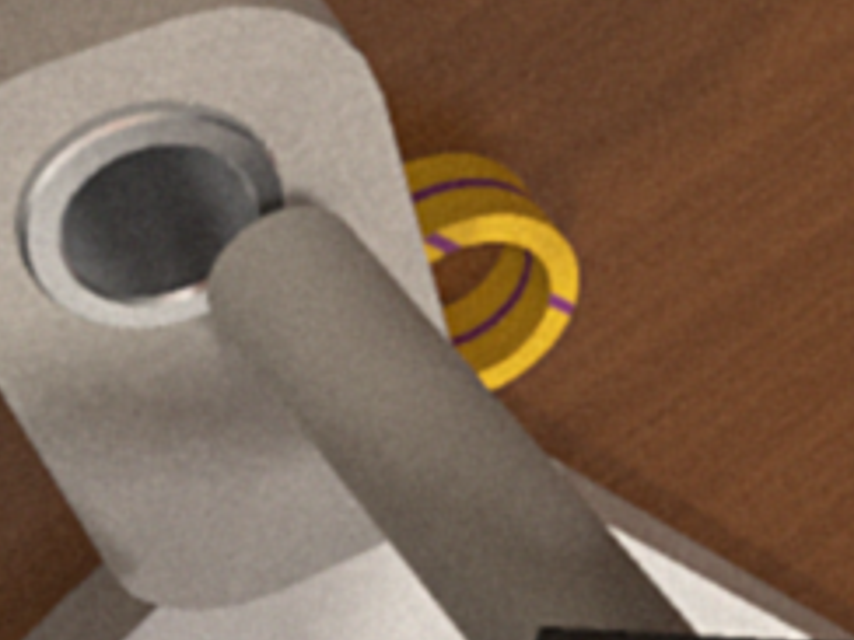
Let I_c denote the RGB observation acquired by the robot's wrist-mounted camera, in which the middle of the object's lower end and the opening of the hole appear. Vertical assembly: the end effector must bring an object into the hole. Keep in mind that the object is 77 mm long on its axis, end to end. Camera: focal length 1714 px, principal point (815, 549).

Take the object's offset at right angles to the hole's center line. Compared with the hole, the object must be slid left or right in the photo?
Left

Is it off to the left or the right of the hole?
right

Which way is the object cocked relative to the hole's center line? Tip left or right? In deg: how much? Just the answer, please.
Left, 6.8°

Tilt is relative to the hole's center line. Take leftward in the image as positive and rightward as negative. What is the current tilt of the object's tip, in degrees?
6.8°

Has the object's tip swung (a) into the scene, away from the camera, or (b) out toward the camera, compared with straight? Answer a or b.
b

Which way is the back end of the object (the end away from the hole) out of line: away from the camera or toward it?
Away from the camera

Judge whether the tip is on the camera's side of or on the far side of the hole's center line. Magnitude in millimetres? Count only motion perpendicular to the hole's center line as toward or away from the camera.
Far side, 6 mm

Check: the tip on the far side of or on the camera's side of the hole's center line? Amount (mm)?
Far side, 6 mm

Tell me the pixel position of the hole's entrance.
(161, 227)

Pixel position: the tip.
(283, 272)

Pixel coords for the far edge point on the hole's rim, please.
(198, 288)

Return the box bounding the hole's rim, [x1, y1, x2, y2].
[64, 149, 252, 300]

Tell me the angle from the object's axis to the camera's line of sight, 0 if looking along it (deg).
49.1°

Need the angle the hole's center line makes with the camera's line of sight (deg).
40.3°

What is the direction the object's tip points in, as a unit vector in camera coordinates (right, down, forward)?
[-0.62, -0.68, 0.39]

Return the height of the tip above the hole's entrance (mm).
4 mm

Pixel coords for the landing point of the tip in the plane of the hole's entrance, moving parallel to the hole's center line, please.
(265, 243)
